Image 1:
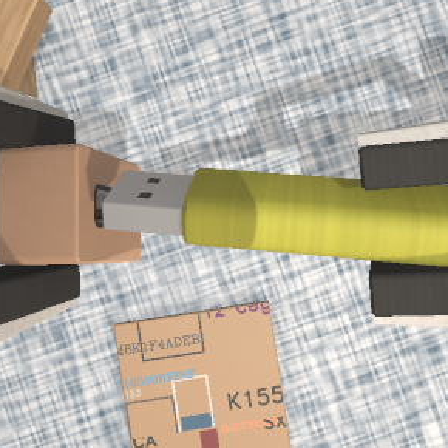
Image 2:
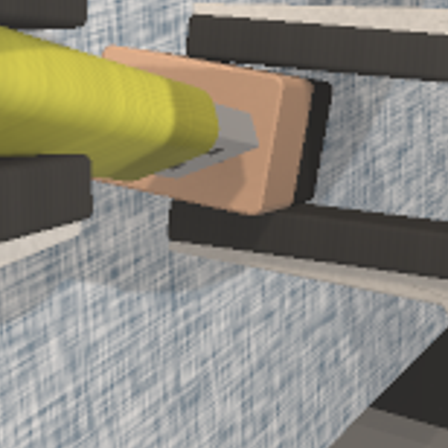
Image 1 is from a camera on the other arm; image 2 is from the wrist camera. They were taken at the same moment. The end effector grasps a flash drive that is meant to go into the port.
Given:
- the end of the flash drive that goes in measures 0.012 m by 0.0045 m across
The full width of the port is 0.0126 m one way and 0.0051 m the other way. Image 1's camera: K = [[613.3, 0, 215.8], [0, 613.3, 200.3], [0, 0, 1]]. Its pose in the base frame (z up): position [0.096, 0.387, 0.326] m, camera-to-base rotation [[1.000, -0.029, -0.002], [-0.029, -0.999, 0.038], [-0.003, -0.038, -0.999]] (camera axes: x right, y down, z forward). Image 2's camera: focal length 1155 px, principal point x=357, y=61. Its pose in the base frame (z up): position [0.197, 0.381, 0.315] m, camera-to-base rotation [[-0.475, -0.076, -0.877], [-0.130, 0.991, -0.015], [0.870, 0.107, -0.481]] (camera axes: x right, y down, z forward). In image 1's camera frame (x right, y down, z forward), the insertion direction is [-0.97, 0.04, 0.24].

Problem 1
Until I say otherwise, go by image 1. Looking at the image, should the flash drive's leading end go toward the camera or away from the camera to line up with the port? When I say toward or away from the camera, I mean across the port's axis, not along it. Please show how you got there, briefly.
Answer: Image 1: tip at x=113, y=198, port at x=113, y=208
Image 2: tip at x=213, y=146, port at x=178, y=128
Let g be the gap along the axis, d the offset away from image 1's camera, and s the offset downward in image 1
s ≈ -1.6 mm
In image 1 it looks 0.1 mm out along the axis: 0.92 g + 0.4 d = 0.1
In image 2 it looks -4.2 mm out along the axis: 0.4 g + 0.91 d - 0.11 s = -4.2
Solving: g = 2.7 mm, d = -6.0 mm
Answer: away

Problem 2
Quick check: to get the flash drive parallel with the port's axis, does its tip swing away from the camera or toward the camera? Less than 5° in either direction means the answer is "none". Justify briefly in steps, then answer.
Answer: If it were straight, the flash drive would be seen about 66° from end-on
It's seen about 74° from end-on
Its back end leans 74 - 66 = 8° away from the camera, so its tip points toward the camera
Answer: away

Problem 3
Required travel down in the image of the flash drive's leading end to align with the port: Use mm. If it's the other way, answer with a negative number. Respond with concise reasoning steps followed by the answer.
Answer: Tip at x=113, y=198, port at x=113, y=208
Gap along the axis ≈ 2.7 mm
Pushed straight in, it lands at x=97, y=199
Its miss has a component of 10.0 px up in the image
Scale that way ≈ 6.31 px/mm
Offset = 10.0 / 6.31 = 1.6 mm
Answer: 1.6

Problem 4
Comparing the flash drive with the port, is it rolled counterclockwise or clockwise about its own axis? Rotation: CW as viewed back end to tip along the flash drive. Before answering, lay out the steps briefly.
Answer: Across its tip, its midline runs from x=112, y=184 to x=114, y=211
Matched to the port, that would run from x=115, y=183 to x=112, y=213
So it's rolled about 30° counterclockwise
Answer: counterclockwise

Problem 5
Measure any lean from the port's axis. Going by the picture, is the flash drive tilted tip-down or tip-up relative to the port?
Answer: tip-up

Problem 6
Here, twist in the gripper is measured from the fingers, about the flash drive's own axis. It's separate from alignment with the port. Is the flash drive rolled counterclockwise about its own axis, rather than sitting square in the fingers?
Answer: yes
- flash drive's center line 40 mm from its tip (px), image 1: x=381, y=219
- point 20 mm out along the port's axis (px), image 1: x=232, y=203
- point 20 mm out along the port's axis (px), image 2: x=105, y=130
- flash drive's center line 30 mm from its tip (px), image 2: x=70, y=114
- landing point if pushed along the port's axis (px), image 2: x=221, y=145
